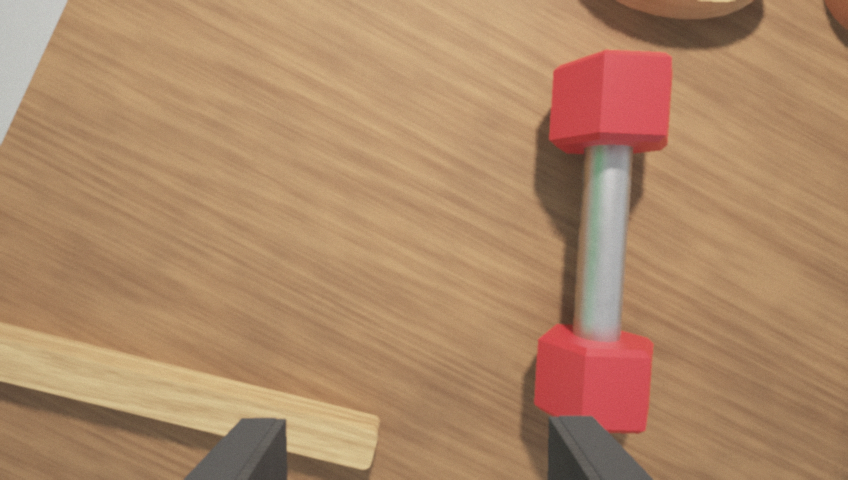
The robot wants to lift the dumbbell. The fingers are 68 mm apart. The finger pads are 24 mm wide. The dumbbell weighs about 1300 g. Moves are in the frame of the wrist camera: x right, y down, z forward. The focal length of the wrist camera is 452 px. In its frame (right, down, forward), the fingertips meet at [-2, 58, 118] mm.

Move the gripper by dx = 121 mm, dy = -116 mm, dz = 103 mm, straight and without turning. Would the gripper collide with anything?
Yes.

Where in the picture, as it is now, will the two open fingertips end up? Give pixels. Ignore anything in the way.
[598, 121] and [735, 121]
